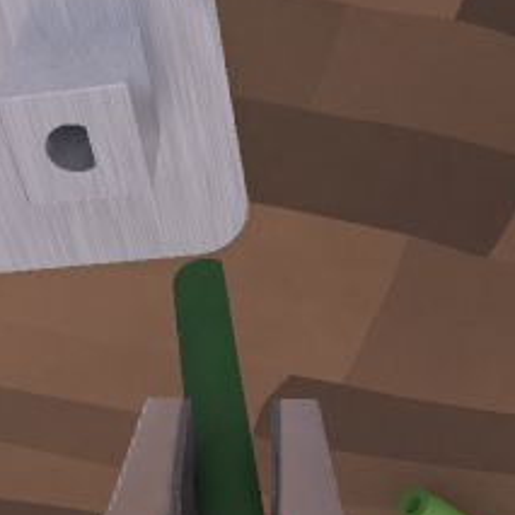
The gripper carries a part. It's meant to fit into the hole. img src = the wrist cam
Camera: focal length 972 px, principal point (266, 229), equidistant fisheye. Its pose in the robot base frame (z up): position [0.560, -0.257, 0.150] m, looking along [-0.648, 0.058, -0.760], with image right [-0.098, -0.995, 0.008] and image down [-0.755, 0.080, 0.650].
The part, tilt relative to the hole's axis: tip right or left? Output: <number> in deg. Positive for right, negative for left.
-7
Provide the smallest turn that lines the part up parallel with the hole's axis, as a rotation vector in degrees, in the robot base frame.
[-8, -2, 0]
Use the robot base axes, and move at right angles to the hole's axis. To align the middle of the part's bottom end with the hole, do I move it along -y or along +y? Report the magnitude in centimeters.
+y, 2.22 cm
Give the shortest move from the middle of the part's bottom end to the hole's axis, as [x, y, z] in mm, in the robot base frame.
[5.8, 22.2, 0.0]
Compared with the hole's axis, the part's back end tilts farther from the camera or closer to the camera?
closer
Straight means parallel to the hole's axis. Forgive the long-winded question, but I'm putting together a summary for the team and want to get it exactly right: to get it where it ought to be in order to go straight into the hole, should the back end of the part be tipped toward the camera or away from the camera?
Away
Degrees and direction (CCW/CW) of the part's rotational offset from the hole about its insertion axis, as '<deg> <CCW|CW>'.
6 CW
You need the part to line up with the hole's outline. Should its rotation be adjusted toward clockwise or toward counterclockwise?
It should be adjusted toward counterclockwise.
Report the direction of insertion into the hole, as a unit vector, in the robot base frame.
[0.00, 0.00, -1.00]
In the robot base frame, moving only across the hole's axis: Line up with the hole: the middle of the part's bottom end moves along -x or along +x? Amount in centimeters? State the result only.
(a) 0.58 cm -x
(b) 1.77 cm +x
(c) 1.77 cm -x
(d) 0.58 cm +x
d
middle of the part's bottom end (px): (204, 283)
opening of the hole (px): (74, 148)
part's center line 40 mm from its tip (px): (237, 508)
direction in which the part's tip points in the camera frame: [-0.14, -0.60, 0.79]
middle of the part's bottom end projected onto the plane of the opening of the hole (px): (211, 164)
